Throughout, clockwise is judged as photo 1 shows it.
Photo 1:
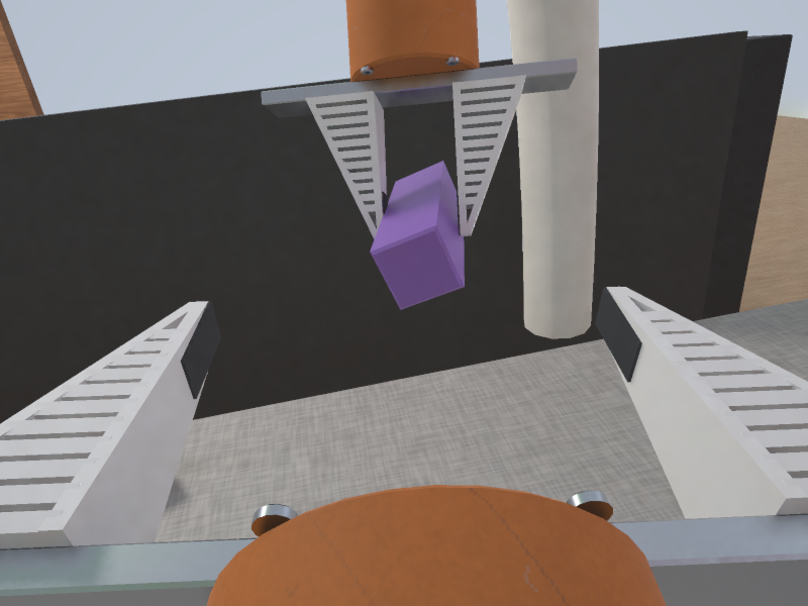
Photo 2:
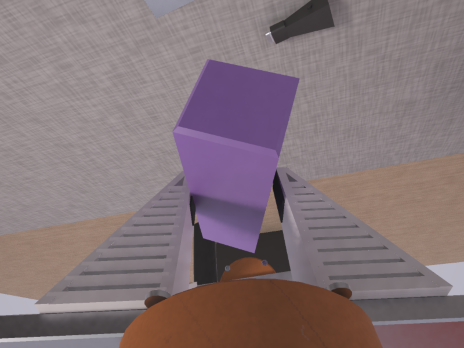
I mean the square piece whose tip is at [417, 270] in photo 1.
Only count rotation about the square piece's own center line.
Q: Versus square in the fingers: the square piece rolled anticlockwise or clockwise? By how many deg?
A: Anticlockwise, 19°
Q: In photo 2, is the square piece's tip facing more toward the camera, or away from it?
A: Away
